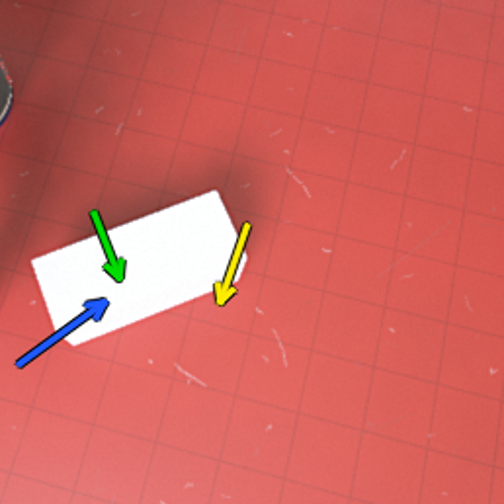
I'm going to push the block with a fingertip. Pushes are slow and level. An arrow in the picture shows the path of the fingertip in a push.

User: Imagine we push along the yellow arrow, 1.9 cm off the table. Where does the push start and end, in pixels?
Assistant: From (247, 225) to (220, 302)

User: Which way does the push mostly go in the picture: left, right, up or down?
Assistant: down

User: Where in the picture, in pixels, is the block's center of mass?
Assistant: (141, 271)

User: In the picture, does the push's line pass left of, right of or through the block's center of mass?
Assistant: Right of it

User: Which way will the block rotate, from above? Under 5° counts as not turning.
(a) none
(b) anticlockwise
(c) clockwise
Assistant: c
